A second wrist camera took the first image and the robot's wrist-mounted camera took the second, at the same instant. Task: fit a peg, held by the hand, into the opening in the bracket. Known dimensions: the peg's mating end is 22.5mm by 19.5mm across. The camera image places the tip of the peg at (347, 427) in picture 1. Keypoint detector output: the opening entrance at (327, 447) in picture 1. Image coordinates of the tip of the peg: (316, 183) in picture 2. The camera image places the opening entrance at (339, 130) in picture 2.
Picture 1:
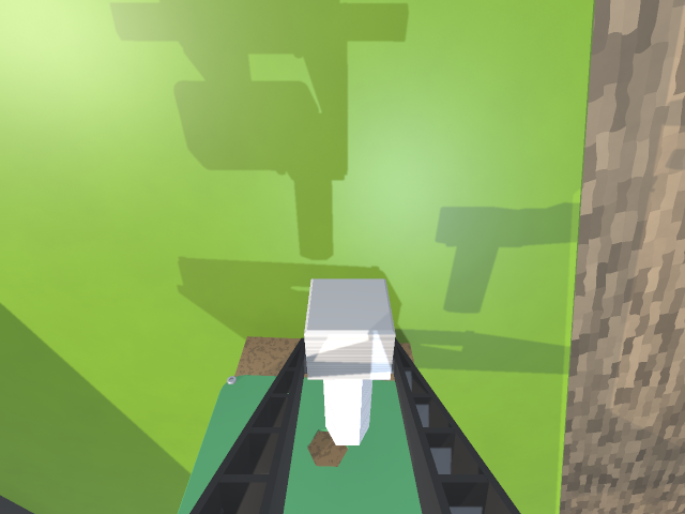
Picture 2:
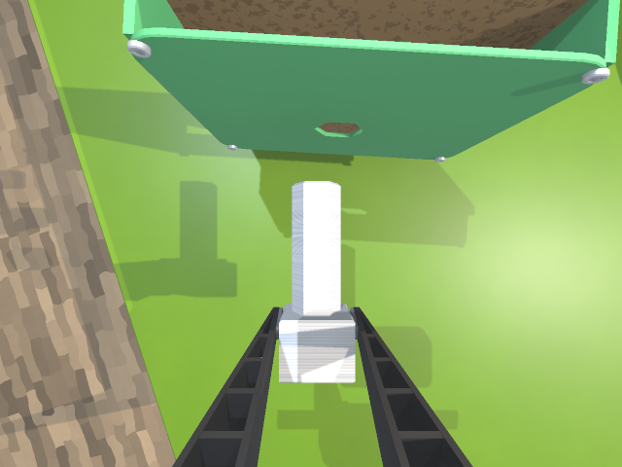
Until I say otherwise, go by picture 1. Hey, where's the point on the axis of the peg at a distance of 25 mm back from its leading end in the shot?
(347, 398)

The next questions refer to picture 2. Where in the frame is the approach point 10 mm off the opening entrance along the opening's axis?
(338, 151)

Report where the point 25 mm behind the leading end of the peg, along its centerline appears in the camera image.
(316, 237)

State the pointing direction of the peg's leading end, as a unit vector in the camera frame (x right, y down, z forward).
[0.00, -1.00, -0.01]

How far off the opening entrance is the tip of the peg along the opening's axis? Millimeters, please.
26.3 mm

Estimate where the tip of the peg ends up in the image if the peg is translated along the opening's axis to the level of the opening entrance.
(319, 126)

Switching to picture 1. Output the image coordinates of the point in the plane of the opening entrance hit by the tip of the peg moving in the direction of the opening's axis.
(344, 454)

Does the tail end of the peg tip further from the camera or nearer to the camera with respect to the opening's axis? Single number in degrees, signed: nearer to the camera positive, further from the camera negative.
1

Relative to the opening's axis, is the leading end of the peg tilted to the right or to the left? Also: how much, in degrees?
3° right

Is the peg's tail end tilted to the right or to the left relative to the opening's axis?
Left

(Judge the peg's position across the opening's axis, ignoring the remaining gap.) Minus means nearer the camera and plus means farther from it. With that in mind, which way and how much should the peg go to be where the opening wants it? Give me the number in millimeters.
+3.1 mm

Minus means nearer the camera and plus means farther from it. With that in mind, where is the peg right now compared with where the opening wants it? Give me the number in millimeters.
-3.1 mm

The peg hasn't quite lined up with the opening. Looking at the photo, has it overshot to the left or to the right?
It has overshot to the right.

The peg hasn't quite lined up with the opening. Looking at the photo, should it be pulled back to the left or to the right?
It should be pulled back to the left.

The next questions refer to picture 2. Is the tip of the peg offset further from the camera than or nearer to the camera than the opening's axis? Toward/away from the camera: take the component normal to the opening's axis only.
Nearer

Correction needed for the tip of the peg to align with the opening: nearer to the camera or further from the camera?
Further
